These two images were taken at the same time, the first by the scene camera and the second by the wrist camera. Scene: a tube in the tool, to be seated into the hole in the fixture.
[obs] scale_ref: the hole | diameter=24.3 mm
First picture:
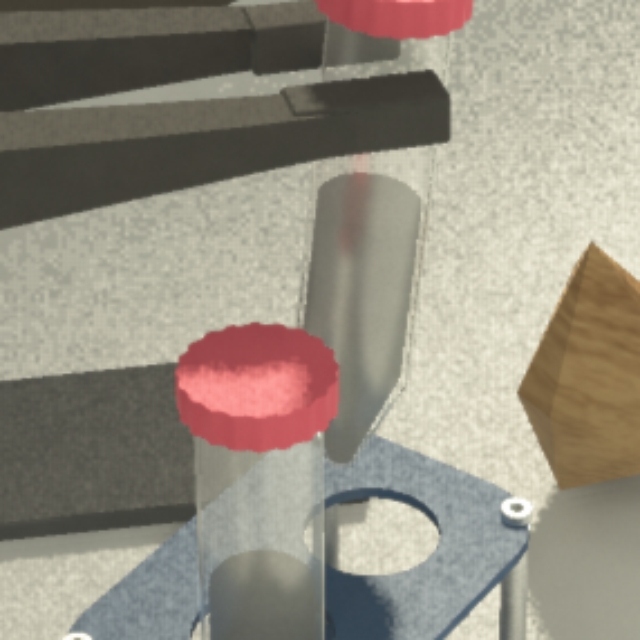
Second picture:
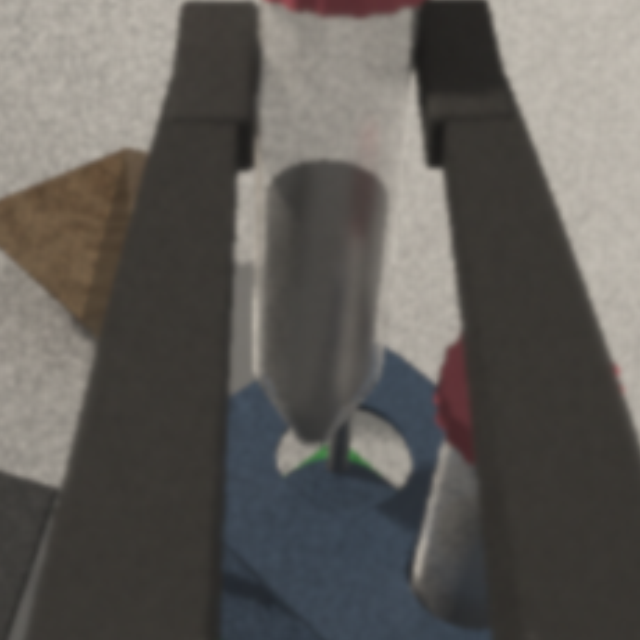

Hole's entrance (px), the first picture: (371, 530)
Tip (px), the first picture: (339, 459)
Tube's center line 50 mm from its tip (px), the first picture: (368, 214)
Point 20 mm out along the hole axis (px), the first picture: (371, 438)
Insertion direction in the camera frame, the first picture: [0.01, 0.90, 0.44]
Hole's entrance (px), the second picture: (344, 454)
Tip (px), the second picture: (312, 437)
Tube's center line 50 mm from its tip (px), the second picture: (326, 212)
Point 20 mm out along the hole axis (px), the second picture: (352, 388)
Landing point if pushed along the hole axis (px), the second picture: (309, 473)
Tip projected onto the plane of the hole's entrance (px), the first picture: (339, 511)
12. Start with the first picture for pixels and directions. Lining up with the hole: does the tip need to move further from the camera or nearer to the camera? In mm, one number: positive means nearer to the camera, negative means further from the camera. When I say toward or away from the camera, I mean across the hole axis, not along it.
+5
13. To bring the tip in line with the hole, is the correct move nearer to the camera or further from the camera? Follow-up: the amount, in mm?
Nearer, 5 mm
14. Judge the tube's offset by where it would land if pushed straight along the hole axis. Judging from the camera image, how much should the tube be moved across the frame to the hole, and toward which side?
6 mm toward the right
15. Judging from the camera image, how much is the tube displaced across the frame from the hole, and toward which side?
6 mm toward the left
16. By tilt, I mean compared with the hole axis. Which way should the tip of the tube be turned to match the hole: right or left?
Right
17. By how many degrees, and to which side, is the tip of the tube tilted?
5.6° to the left
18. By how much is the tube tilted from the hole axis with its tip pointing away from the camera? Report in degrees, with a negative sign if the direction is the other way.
-1.4
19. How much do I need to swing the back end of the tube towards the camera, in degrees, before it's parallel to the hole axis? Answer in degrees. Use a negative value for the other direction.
+1.4
